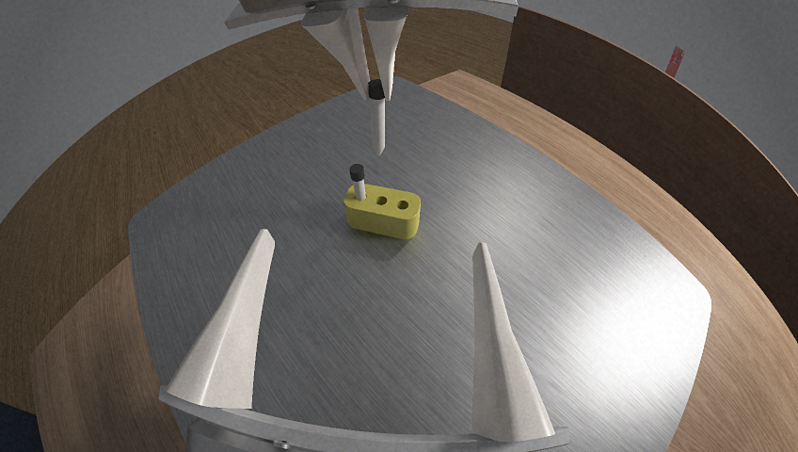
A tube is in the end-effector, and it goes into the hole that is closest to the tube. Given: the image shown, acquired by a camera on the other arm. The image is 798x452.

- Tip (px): (378, 154)
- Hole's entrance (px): (381, 200)
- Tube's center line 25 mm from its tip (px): (378, 124)
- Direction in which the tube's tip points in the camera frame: [-0.03, 0.60, 0.80]
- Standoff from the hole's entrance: 44.8 mm
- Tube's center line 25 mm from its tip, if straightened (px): (376, 124)
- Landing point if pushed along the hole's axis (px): (381, 198)
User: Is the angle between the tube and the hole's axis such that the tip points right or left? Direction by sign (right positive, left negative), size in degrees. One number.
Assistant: -2
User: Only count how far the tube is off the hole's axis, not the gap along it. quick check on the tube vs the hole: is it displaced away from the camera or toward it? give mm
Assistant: away from the camera, 2.1 mm
